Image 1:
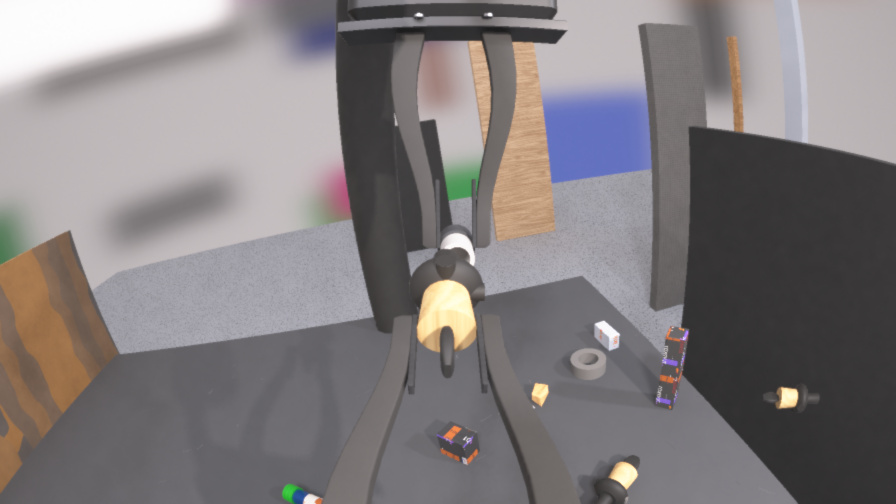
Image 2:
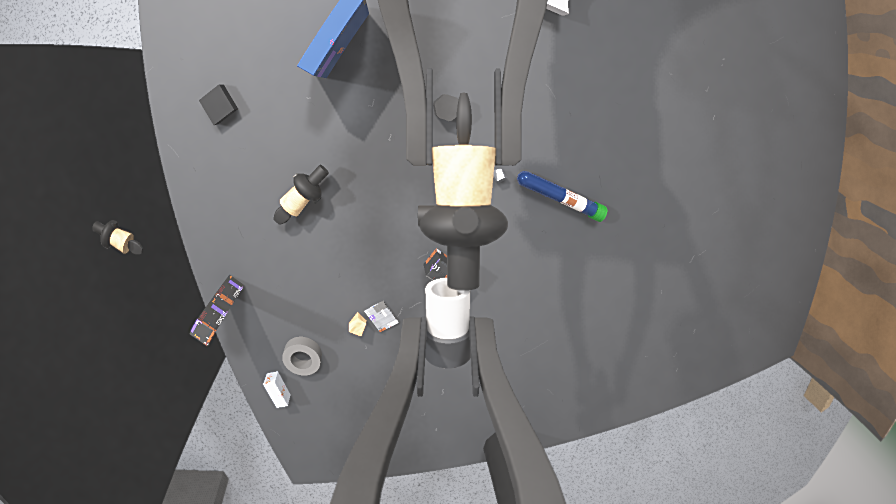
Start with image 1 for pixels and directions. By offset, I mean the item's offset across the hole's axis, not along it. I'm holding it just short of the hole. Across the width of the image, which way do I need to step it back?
To the right.
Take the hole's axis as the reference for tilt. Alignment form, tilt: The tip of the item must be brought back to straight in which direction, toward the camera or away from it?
The tip must be brought back 15° away from the camera.
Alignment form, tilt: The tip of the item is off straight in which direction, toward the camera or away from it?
The tip is off straight by 15° toward the camera.
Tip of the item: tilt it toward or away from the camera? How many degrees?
Away, 15°
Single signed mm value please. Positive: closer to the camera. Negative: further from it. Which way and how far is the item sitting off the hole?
1
